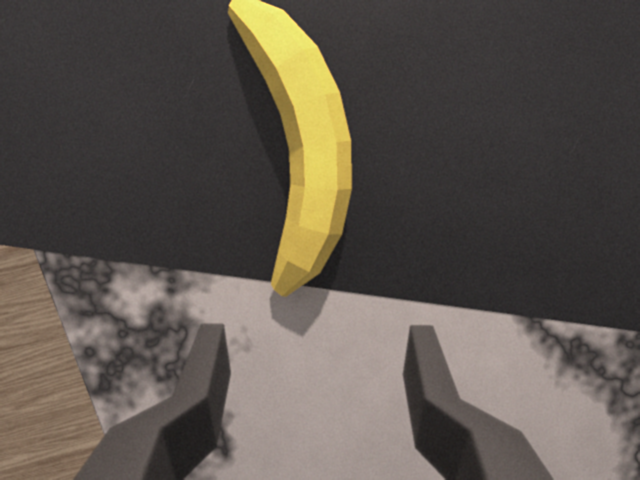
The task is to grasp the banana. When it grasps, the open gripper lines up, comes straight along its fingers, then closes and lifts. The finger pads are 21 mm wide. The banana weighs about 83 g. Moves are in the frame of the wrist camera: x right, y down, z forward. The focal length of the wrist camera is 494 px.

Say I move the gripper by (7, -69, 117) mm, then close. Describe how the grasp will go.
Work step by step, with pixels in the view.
Open fingertips: (282, 167) and (379, 168)
Their height above the table: 16 mm
Way in: clear.
The fingers overlap it by 17 mm from their tips.
Width at the pads: 32 mm
Once gripped, the pads press on it head-on.
Weight: about 83 g
Center of mass: (304, 147)
The pads can hold that.
Answer: It's held firmly, and lifts cleanly.

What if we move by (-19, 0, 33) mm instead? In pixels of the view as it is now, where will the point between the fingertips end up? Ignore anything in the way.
(262, 329)

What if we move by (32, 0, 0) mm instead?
(428, 350)
